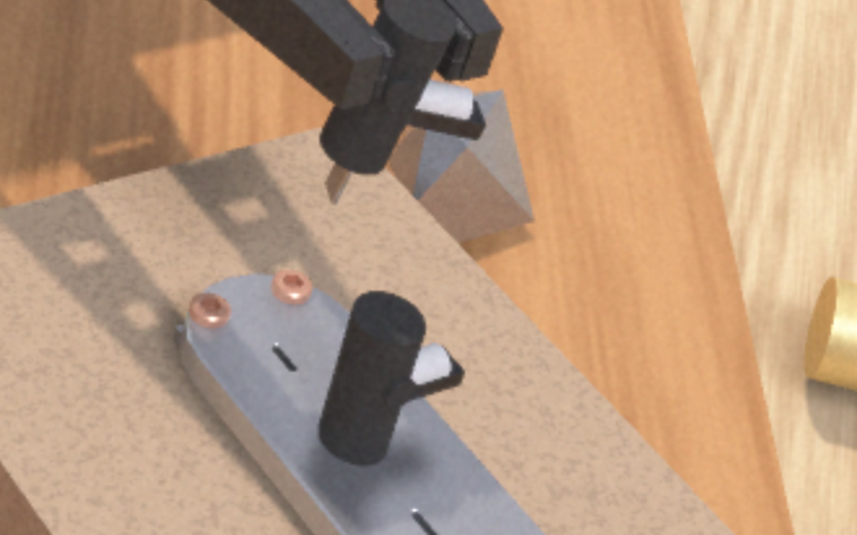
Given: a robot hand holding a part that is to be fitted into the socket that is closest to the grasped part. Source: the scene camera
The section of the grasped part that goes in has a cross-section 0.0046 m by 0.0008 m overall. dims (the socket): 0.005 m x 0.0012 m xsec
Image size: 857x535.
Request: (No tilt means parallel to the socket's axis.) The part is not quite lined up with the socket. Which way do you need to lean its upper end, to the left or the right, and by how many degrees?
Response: To the left, 9°
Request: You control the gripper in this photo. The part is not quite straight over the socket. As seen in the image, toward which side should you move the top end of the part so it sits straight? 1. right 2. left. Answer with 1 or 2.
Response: 2
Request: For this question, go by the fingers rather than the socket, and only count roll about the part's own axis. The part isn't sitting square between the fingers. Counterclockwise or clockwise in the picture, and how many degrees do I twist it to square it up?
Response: Counterclockwise, 24°
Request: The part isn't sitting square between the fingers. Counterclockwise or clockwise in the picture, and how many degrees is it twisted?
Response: Clockwise, 24°
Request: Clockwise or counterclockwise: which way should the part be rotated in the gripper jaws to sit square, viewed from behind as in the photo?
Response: Counterclockwise
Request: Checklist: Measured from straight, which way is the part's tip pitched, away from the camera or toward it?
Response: The tip is pitched 5° toward the camera.
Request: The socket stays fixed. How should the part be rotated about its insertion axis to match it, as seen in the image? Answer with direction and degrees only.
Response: counterclockwise 24 degrees
